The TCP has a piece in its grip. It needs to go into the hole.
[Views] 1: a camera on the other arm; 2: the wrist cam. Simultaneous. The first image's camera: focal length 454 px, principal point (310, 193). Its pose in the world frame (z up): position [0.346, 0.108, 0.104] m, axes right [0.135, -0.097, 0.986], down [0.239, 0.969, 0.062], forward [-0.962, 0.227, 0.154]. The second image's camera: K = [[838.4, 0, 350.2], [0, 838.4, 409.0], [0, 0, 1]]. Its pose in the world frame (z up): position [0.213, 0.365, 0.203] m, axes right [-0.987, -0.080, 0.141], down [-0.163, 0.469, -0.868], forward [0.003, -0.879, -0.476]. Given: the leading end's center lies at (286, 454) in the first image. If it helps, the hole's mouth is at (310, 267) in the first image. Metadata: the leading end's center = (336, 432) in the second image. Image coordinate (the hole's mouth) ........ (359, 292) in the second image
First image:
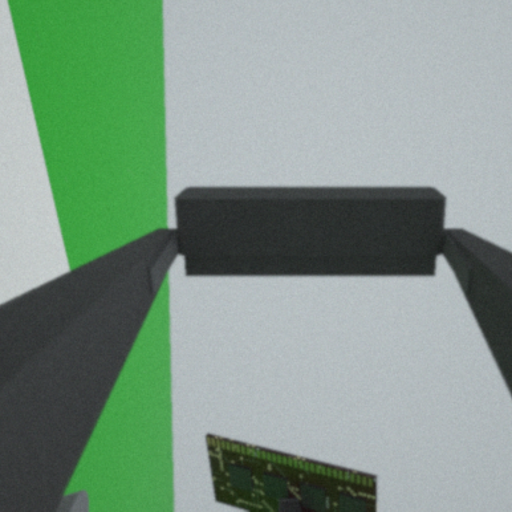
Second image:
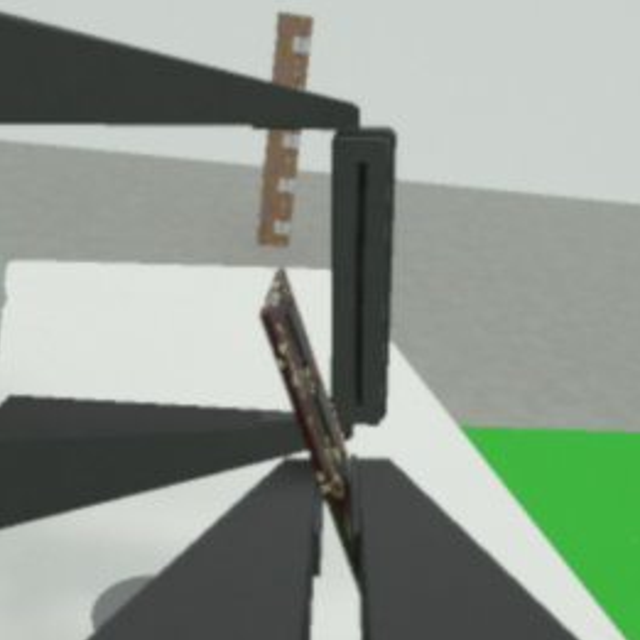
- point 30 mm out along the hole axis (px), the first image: (310, 353)
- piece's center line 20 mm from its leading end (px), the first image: (289, 496)
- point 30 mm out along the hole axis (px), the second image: (351, 326)
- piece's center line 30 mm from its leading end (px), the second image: (335, 505)
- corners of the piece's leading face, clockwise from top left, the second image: (278, 276), (287, 273), (388, 569), (380, 571)
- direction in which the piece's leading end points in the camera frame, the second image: [-0.01, -0.34, 0.94]
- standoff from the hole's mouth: 69.3 mm
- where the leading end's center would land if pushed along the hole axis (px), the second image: (358, 323)
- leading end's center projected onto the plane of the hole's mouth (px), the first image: (283, 267)
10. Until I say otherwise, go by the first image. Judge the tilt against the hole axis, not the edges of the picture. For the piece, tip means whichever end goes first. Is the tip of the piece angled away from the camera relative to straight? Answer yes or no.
no
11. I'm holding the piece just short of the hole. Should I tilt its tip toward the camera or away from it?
Away from the camera.
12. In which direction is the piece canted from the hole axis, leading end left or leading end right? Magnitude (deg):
left, 2.8 degrees
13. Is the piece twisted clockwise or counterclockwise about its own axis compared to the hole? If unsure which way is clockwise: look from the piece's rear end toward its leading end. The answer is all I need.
counterclockwise
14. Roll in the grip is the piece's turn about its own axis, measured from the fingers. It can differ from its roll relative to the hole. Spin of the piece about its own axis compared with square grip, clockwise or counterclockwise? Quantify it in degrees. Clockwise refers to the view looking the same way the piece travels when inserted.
counterclockwise, 18.3 degrees
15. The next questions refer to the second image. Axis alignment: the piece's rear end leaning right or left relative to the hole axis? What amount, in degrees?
right, 3.8 degrees
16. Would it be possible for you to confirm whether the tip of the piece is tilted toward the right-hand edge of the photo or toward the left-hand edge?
It is tilted toward the left-hand edge.
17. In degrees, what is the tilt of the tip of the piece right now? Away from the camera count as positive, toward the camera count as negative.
+3.4°
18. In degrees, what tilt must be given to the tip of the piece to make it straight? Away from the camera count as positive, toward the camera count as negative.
-3.4°
